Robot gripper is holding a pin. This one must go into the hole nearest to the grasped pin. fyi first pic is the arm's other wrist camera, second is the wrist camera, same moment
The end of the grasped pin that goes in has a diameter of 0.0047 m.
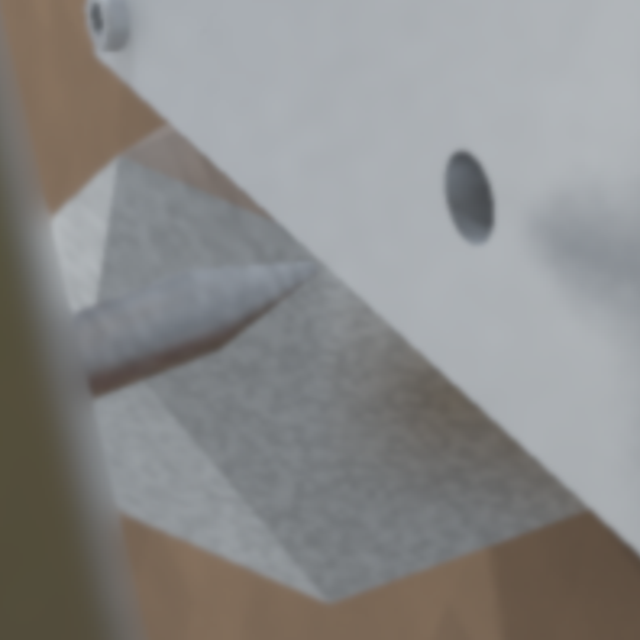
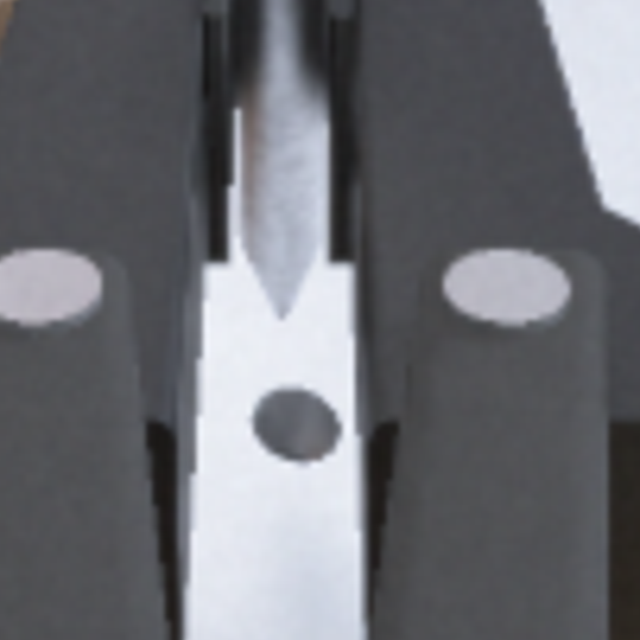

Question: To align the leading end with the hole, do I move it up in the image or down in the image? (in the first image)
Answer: up
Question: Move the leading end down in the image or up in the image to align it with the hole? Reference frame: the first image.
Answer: up
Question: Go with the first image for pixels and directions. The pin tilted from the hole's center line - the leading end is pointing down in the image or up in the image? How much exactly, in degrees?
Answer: 11° up
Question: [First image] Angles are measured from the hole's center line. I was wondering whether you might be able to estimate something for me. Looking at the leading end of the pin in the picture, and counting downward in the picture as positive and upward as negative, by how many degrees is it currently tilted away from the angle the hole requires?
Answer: -11°
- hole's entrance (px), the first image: (469, 198)
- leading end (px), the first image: (314, 267)
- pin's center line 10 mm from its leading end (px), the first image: (153, 329)
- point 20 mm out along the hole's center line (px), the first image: (138, 248)
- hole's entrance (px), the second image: (296, 424)
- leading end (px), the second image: (281, 315)
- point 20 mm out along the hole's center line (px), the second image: (363, 197)
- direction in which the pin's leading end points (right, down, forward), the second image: [0.00, 0.75, 0.66]
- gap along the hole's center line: 9.7 mm
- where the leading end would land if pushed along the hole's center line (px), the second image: (252, 421)
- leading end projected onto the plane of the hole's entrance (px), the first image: (469, 242)
